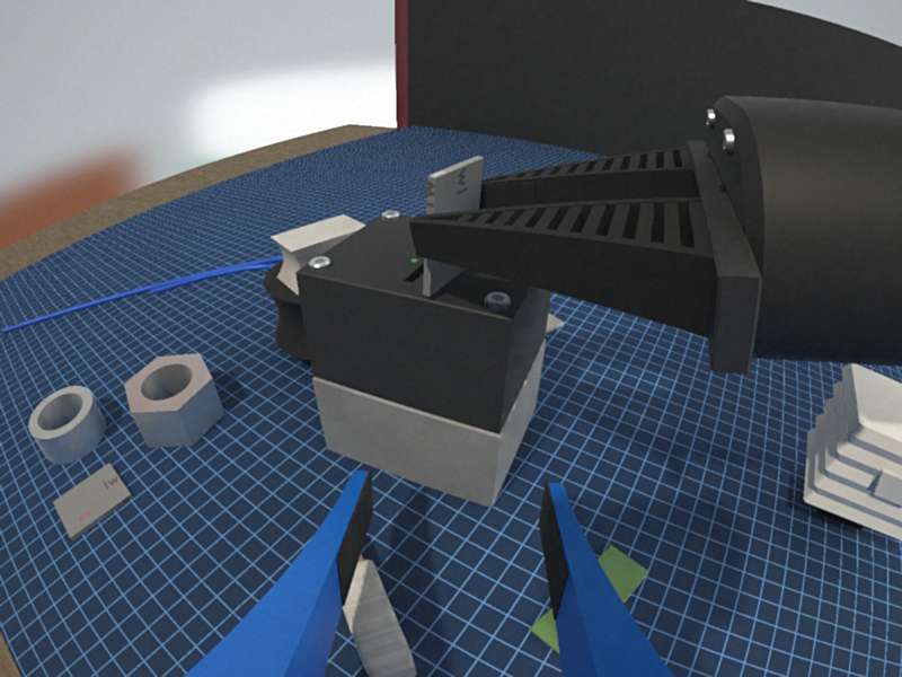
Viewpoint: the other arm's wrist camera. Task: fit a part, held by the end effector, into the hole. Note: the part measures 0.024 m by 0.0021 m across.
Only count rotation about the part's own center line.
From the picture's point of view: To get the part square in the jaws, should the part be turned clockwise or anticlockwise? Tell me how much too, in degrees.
anticlockwise, 8 degrees
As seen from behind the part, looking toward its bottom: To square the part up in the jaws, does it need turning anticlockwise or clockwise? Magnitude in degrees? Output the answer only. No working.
anticlockwise, 8 degrees
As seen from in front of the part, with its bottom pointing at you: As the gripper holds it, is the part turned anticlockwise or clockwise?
anticlockwise
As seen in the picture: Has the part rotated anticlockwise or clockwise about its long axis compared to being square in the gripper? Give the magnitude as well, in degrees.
clockwise, 8 degrees
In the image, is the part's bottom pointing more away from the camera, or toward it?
away
